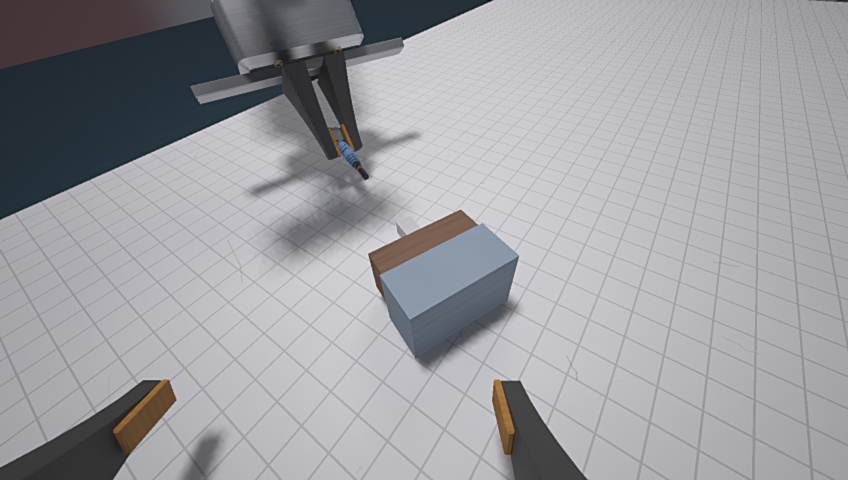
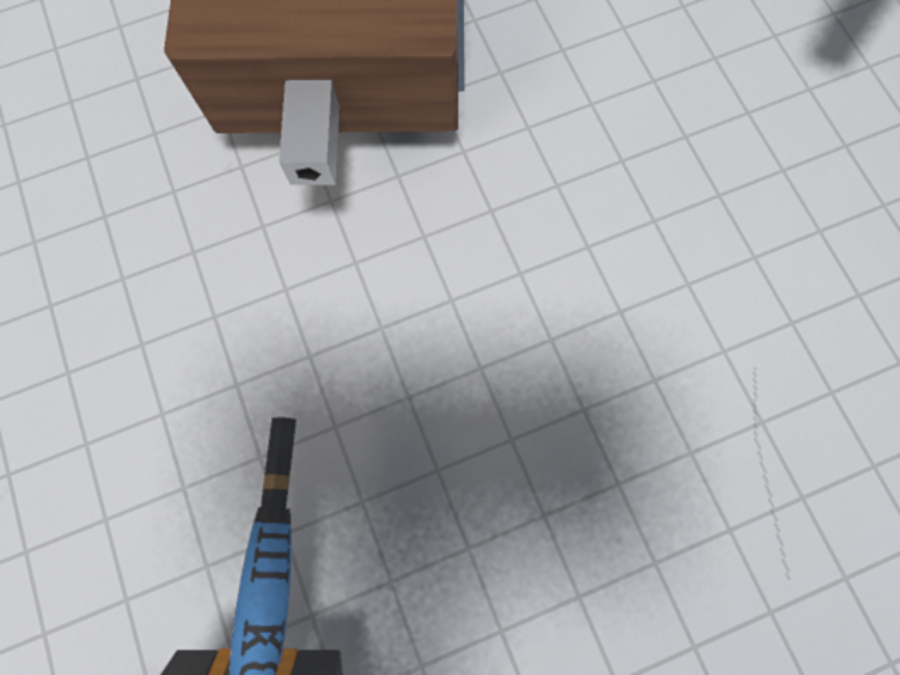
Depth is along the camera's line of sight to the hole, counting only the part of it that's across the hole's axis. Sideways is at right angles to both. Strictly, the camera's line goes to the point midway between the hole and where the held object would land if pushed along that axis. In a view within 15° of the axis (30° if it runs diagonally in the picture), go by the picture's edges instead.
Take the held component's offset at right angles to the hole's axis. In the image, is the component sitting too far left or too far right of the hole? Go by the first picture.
Right

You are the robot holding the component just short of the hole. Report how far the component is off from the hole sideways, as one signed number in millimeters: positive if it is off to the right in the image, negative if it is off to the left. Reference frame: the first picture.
+1.5 mm

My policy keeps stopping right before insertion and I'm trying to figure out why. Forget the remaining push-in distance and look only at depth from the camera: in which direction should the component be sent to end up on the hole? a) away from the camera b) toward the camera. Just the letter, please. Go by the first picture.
a

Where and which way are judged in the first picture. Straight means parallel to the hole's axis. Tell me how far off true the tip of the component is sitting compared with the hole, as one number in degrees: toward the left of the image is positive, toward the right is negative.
3°
